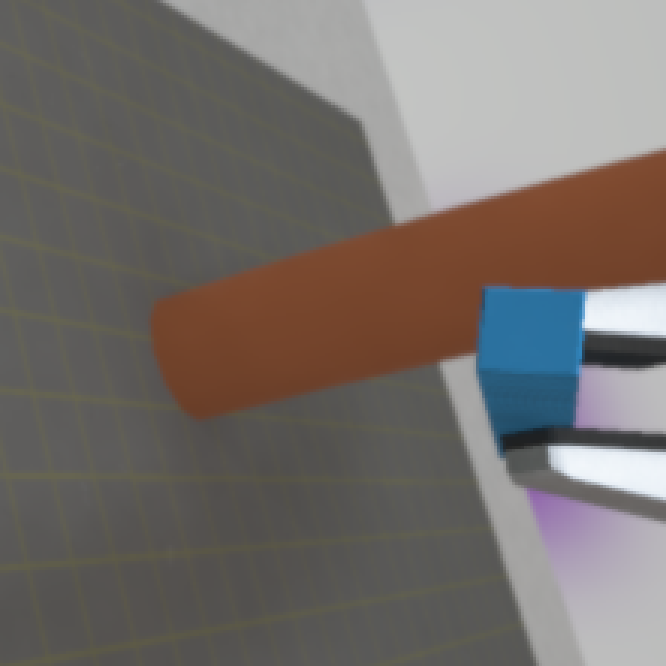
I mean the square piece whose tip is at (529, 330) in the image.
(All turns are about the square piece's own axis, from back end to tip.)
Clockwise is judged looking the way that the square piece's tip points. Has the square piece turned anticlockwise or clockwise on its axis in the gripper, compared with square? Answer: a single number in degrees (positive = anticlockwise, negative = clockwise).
10.2
